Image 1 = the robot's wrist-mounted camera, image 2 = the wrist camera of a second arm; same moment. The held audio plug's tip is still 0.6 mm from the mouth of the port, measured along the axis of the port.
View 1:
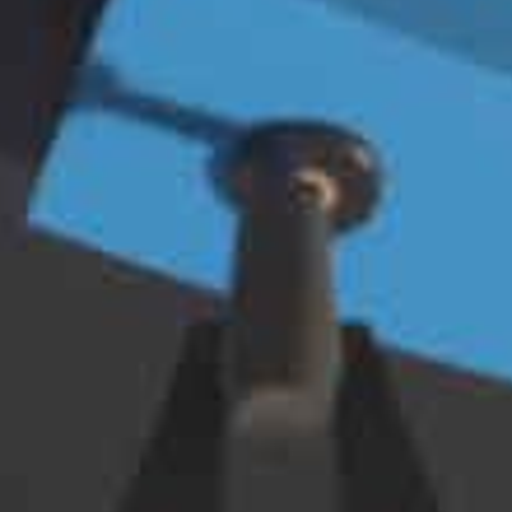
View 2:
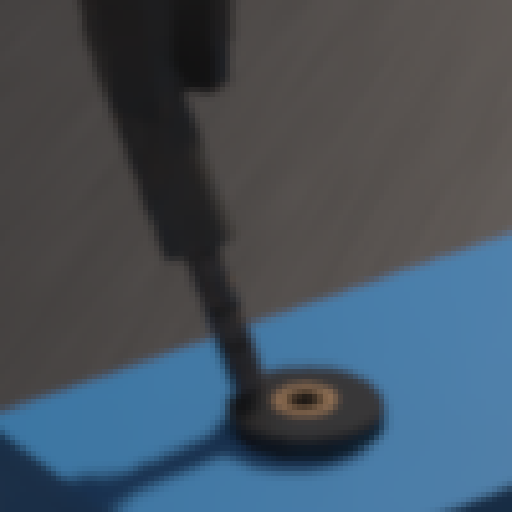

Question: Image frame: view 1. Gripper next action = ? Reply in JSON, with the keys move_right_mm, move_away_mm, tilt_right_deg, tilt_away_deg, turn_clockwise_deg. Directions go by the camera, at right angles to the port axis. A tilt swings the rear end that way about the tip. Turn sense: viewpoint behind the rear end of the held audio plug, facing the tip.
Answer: {"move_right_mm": 2.3, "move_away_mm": 4.1, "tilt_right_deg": -2, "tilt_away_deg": 23, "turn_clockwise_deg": 0}
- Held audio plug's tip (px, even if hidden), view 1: (282, 162)
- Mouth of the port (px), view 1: (304, 192)
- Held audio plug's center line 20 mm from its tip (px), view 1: (281, 254)
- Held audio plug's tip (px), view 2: (253, 392)
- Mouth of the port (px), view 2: (304, 400)
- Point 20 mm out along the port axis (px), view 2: (295, 197)
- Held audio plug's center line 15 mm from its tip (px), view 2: (196, 237)
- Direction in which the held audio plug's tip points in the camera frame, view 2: [0.34, 0.94, -0.04]
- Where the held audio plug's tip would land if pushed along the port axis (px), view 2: (253, 398)
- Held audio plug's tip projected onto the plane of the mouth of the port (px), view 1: (283, 158)
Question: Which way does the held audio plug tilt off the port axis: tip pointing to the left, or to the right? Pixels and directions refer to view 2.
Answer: Right
